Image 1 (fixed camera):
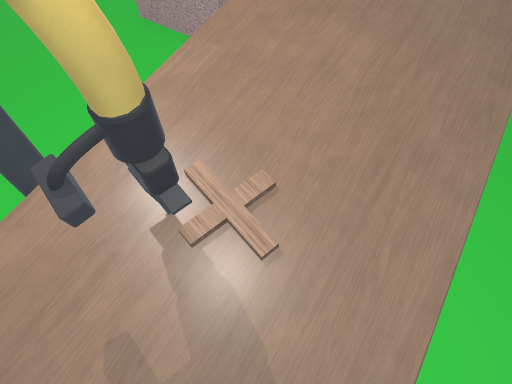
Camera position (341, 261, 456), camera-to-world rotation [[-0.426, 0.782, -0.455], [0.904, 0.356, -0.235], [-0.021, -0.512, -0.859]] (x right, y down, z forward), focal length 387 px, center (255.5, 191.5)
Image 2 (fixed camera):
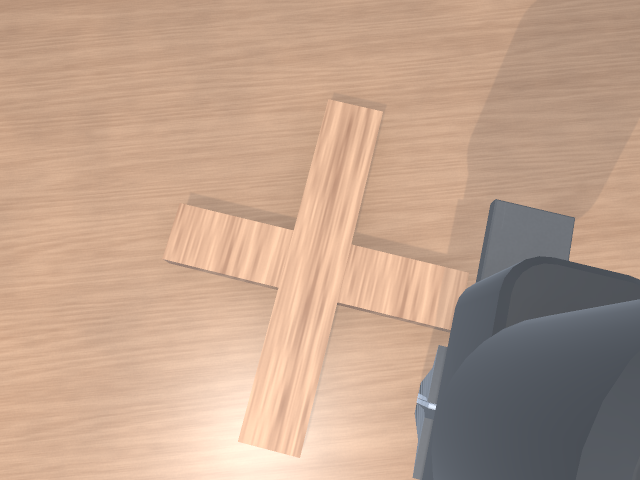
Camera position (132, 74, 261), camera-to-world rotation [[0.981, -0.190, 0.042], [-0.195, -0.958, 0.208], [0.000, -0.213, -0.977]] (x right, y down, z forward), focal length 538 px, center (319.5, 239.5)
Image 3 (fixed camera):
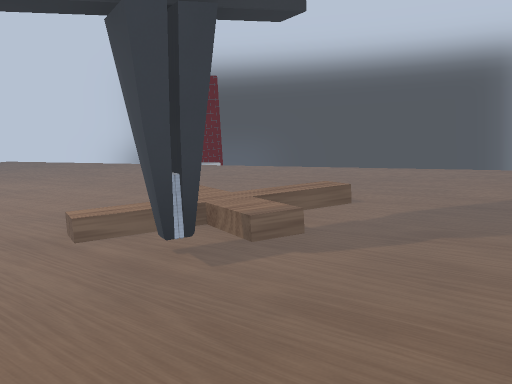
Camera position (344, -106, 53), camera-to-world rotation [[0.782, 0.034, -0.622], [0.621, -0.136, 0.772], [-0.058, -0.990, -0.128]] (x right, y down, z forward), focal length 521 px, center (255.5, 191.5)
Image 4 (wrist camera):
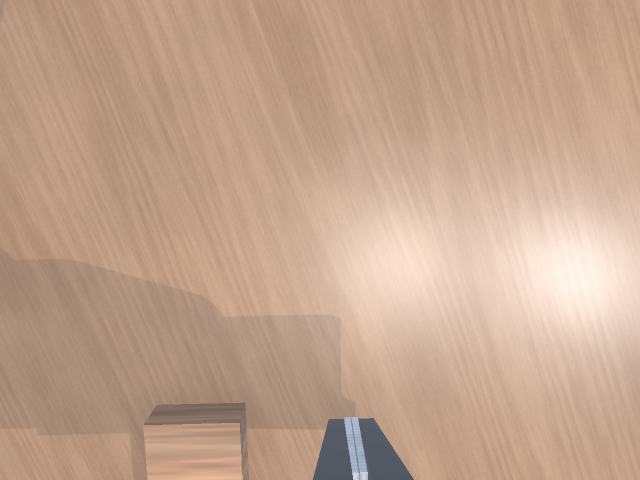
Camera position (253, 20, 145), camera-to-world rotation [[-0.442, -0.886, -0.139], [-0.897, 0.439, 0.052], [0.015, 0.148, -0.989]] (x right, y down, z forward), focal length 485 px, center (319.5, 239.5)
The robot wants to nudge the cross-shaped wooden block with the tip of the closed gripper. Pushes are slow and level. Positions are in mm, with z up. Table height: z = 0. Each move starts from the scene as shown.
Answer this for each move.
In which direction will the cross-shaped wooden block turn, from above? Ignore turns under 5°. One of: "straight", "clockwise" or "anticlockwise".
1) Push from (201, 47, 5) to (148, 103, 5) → anticlockwise
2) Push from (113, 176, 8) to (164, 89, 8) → clockwise
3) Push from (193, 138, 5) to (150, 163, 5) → anticlockwise
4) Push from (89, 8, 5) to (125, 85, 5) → straight
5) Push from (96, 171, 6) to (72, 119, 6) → anticlockwise
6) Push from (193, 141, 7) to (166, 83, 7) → clockwise
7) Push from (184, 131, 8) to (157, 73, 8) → clockwise
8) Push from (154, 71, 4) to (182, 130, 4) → anticlockwise
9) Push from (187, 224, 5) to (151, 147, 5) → straight
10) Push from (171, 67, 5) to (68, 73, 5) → clockwise
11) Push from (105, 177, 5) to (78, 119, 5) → anticlockwise
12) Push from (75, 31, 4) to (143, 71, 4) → anticlockwise
